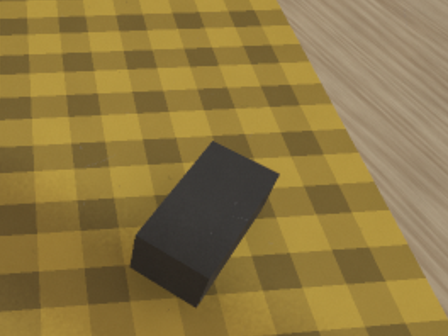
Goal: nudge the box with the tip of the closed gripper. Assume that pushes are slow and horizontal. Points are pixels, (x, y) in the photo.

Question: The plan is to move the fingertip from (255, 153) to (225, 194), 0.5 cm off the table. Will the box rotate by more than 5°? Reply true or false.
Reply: false

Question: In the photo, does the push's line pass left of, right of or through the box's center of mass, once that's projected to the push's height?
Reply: Through it

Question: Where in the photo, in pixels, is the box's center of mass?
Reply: (204, 220)

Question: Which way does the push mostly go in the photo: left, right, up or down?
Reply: down
